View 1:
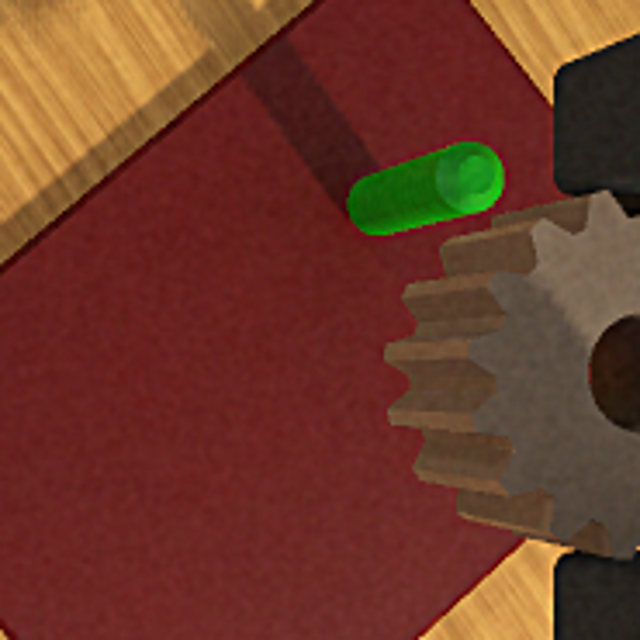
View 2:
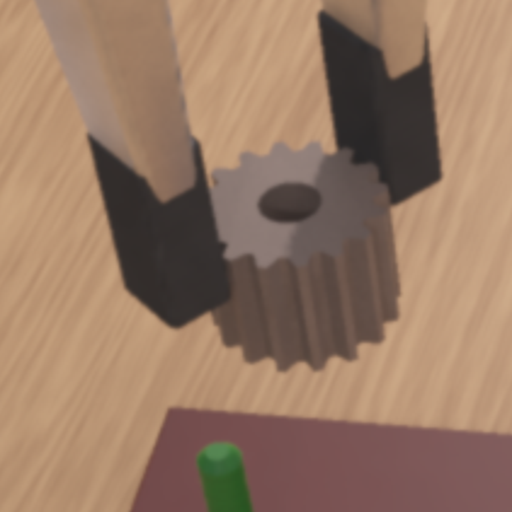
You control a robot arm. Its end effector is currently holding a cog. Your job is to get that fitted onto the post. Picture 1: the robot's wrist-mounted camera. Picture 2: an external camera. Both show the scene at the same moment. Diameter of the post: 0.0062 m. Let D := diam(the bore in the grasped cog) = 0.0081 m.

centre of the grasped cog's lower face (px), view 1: (539, 373)
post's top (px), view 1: (476, 175)
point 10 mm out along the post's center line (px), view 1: (521, 161)
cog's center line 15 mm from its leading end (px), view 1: (627, 373)
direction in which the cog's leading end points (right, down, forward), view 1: [-0.18, 0.00, 0.98]
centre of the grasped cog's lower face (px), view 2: (307, 307)
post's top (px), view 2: (217, 451)
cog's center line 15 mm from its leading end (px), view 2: (292, 219)
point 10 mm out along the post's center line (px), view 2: (205, 397)
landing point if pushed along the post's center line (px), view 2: (321, 395)
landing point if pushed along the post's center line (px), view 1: (465, 373)

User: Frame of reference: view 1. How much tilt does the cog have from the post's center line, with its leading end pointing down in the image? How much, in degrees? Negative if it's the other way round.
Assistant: 0

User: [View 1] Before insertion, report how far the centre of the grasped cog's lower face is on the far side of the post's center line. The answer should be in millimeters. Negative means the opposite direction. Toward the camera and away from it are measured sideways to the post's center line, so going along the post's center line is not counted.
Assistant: -3.5

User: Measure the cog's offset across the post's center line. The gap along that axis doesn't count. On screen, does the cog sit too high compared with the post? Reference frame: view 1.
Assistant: No
